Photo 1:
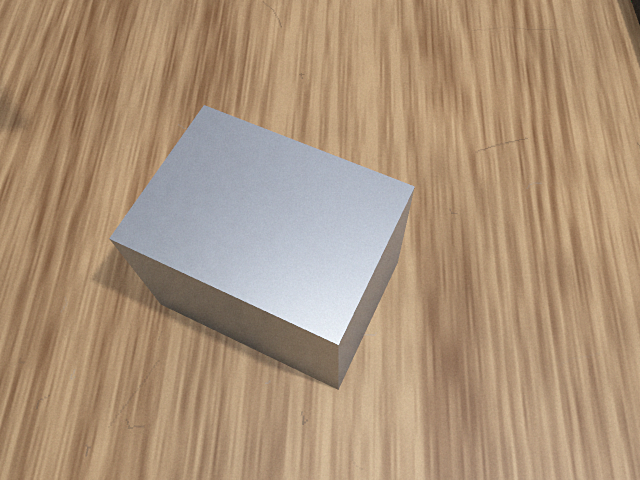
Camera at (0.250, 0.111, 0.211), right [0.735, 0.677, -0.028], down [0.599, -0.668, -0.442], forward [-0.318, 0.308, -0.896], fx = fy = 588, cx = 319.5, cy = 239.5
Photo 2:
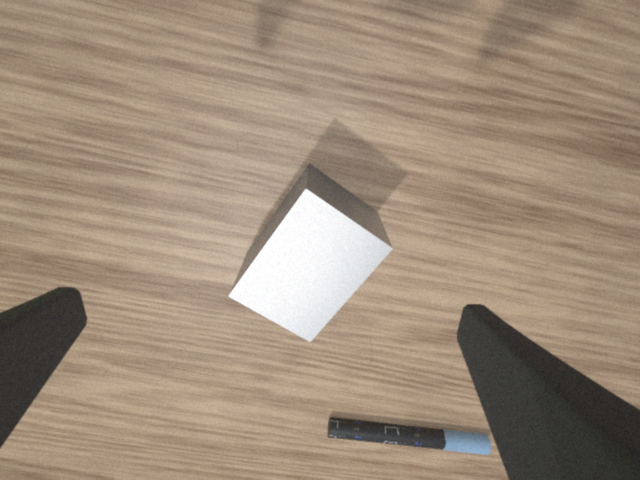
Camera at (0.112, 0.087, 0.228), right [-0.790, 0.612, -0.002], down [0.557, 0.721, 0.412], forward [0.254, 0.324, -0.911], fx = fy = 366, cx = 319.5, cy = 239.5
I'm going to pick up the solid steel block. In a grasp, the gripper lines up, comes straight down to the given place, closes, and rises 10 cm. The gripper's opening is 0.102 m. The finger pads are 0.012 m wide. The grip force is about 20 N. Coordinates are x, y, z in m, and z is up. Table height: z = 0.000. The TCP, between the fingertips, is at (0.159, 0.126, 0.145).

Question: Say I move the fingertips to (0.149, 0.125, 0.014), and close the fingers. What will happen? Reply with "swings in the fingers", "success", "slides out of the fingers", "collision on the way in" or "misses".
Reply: slides out of the fingers

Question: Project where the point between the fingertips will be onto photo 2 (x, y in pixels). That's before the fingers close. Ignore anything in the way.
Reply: (310, 170)
